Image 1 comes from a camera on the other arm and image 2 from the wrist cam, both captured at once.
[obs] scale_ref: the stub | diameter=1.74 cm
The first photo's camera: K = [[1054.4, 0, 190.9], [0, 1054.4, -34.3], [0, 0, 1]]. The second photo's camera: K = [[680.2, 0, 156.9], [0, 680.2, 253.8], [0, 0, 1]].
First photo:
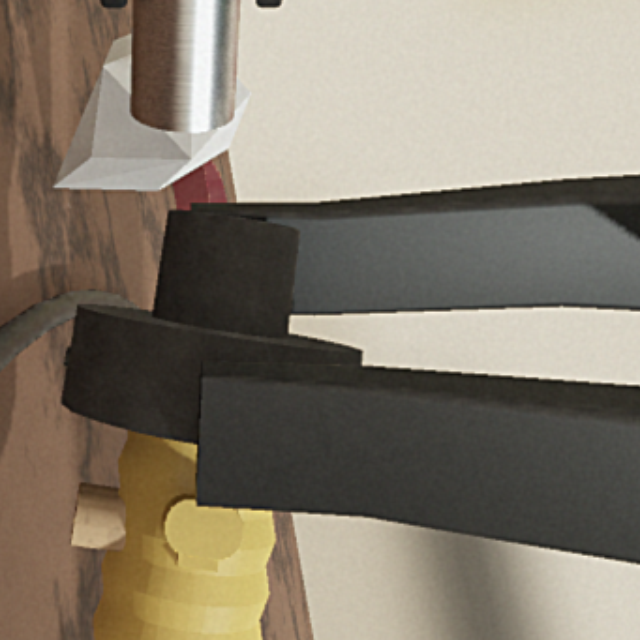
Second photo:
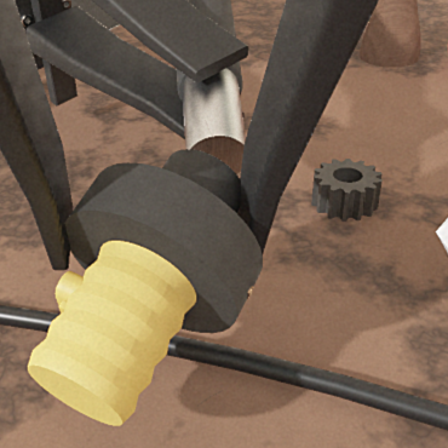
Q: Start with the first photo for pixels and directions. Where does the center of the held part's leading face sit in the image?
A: (234, 219)
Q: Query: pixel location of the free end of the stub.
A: (182, 111)
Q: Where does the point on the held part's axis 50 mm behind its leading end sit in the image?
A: (188, 553)
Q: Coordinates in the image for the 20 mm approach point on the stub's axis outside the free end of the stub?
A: (177, 222)
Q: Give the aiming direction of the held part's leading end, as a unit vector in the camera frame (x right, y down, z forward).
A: [0.15, -0.95, 0.27]
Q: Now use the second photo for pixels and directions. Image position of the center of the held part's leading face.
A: (206, 179)
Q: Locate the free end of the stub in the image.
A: (217, 158)
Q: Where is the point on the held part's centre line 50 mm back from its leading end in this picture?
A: (107, 341)
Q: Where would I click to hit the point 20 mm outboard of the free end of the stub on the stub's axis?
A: (222, 212)
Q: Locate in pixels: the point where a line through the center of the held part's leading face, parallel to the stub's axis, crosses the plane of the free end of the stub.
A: (202, 134)
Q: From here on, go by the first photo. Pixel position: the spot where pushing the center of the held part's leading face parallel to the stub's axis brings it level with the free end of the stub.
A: (239, 123)
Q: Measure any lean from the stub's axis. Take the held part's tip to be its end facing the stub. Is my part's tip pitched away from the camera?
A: Yes.
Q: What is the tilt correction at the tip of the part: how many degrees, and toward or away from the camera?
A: 30° toward the camera
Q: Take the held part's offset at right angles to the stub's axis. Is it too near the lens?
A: Yes
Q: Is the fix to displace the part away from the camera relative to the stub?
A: Yes
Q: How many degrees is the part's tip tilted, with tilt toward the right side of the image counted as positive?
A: 6°
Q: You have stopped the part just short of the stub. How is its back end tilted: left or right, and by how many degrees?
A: Left, 6°
